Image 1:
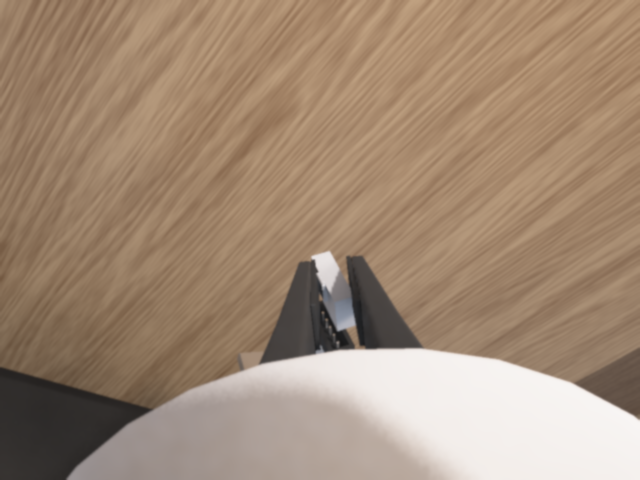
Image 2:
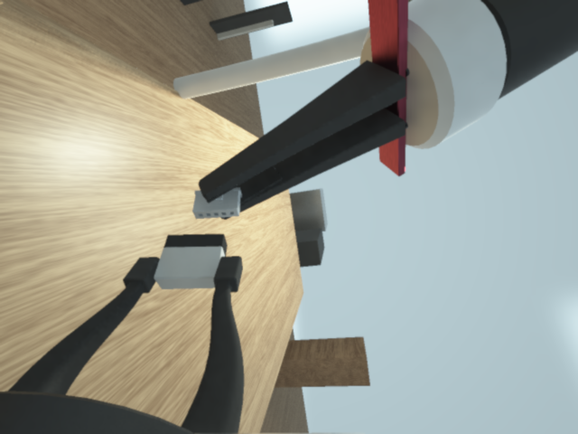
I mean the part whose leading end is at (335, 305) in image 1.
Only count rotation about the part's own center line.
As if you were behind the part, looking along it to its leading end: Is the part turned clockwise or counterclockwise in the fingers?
Counterclockwise
